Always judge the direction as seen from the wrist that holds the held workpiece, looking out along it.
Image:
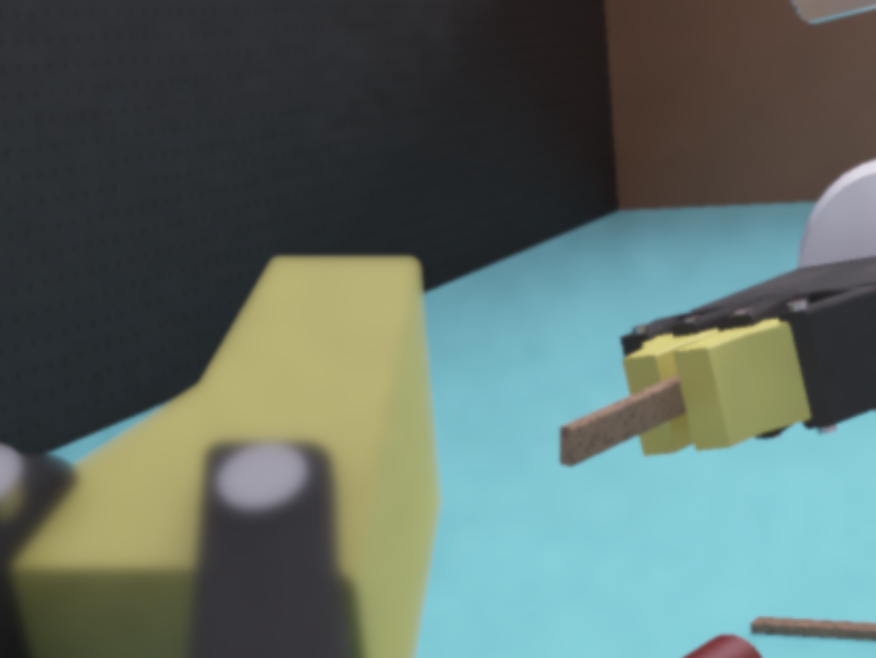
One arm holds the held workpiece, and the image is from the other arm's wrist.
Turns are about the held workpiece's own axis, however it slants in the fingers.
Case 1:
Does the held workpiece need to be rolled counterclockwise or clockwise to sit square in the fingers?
clockwise

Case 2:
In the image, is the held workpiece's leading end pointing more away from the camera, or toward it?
toward
